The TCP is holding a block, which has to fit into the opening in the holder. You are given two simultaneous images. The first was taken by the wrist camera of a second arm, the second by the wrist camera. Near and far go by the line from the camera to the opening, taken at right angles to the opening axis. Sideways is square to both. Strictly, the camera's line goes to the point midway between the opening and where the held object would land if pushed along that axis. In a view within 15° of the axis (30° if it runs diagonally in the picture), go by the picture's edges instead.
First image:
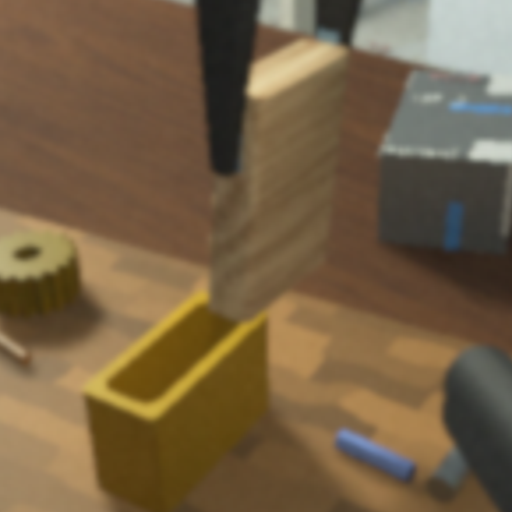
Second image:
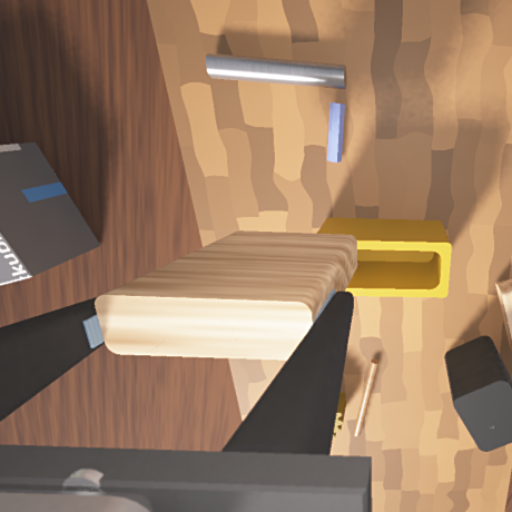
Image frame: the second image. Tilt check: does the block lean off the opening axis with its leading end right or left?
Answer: right
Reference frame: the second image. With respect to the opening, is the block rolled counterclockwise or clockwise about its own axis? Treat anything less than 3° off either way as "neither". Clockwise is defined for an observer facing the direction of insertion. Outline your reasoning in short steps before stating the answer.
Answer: Across its leading end, its midline runs from x=294, y=232 to x=297, y=269
Matched to the opening, that would run from x=294, y=232 to x=297, y=269
So it's rolled about 0°
=> neither
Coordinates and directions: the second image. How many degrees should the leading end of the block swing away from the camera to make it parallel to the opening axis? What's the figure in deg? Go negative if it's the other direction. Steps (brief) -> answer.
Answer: Leading end at x=296, y=251
50 mm back along its center line: x=252, y=289
If it were straight, that would be at x=261, y=299
The difference has a component of 6.3 px towards the camera
At about 2.49 px/mm, that's 6.3 / 2.49 = 2.5 mm
Its back end leans asin(2.5 / 50) = 3° that way, so its leading end points away from the camera
=> -3
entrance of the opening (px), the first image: x=178, y=349
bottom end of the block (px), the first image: x=269, y=281
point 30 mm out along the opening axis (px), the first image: x=172, y=274
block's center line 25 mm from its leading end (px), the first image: x=274, y=219
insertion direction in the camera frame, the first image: [0.07, 0.85, 0.52]
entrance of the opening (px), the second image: x=381, y=269
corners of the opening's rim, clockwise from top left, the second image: x=319, y=248, x=442, y=251, x=439, y=289, x=322, y=287
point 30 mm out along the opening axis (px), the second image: x=378, y=295
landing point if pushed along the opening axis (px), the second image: x=301, y=244
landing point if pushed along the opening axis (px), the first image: x=269, y=304
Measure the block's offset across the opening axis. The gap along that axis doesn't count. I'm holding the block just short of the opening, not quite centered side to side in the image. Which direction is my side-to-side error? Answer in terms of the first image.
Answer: Rightward.
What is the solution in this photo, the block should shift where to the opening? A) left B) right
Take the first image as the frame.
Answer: A
